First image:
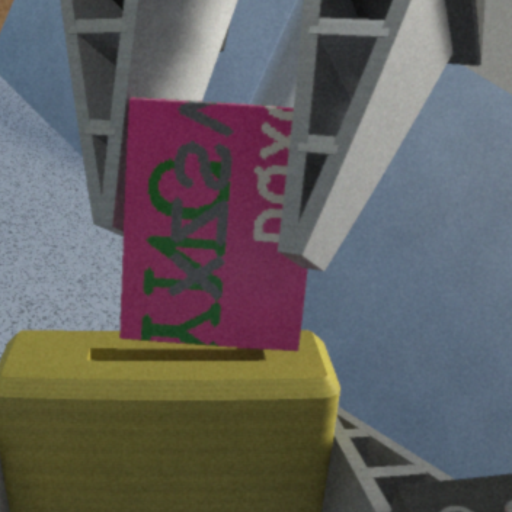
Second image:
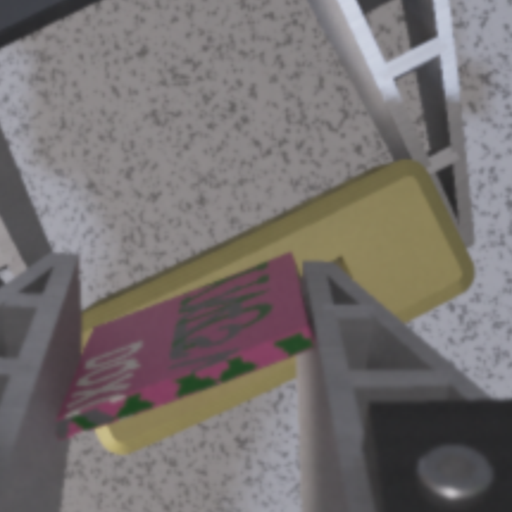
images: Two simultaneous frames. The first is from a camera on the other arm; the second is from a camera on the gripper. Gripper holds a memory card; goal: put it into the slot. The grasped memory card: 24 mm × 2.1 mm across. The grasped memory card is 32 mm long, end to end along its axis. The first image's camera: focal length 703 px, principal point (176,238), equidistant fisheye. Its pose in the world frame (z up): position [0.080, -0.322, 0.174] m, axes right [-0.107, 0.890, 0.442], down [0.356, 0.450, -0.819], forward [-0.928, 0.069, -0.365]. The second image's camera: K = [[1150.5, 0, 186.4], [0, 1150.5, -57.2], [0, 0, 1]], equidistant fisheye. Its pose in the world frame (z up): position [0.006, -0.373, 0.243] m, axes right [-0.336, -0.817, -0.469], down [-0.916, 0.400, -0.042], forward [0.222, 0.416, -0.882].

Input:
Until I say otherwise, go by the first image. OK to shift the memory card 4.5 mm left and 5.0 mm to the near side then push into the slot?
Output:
No. That move goes the wrong way. Swing the memory card's back end 3.0° left and 8.3° to the near side, pivoting on its leading end. Turn it 3.9° counterclockwise, as seen from its back end. Shift the memory card 4.5 mm left and 5.0 mm to the far side. Then slide it straight in.
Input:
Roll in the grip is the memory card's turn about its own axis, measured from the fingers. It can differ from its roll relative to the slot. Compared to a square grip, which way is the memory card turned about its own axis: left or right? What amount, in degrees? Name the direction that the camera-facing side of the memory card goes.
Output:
24.0° right
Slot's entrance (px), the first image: (176,354)
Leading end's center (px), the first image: (209,343)
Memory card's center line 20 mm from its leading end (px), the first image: (219,196)
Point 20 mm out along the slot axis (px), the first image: (176,224)
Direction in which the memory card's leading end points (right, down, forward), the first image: [-0.06, 0.97, 0.22]
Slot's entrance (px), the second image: (250,317)
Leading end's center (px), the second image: (195,298)
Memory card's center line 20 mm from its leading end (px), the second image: (187,348)
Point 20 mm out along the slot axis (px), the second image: (250,338)
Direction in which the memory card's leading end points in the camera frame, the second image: [0.04, 0.06, 1.00]
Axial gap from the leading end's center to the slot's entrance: 4.8 mm
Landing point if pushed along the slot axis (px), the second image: (197,294)
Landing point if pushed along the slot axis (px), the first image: (208,373)
